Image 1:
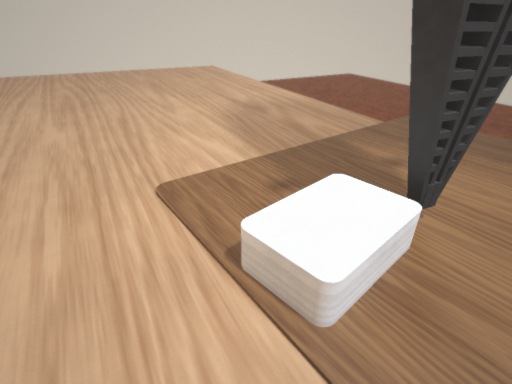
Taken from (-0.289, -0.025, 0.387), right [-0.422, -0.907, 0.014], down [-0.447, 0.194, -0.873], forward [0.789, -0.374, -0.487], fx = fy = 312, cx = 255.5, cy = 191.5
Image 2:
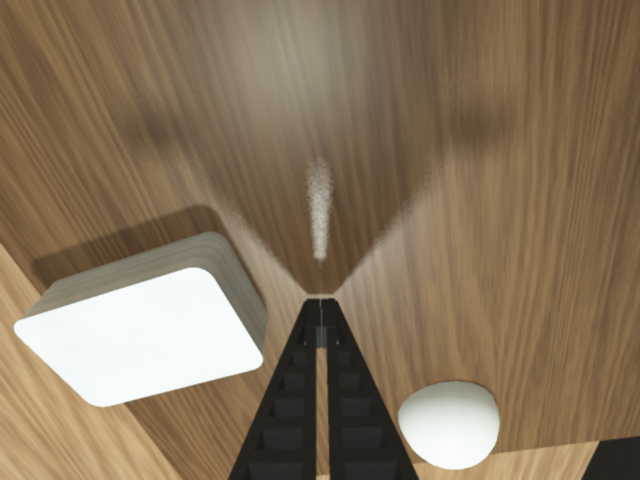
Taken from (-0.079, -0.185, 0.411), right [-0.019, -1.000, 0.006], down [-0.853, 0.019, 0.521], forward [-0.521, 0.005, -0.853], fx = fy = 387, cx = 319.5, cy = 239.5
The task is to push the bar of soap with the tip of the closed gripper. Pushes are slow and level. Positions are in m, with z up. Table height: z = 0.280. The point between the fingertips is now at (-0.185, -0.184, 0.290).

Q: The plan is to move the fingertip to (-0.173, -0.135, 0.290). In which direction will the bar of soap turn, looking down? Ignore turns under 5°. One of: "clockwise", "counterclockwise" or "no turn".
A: counterclockwise

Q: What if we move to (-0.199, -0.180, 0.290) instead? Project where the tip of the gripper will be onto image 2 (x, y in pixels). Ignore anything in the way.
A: (312, 332)

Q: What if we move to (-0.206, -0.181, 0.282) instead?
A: (315, 330)

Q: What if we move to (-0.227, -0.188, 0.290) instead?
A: (330, 376)
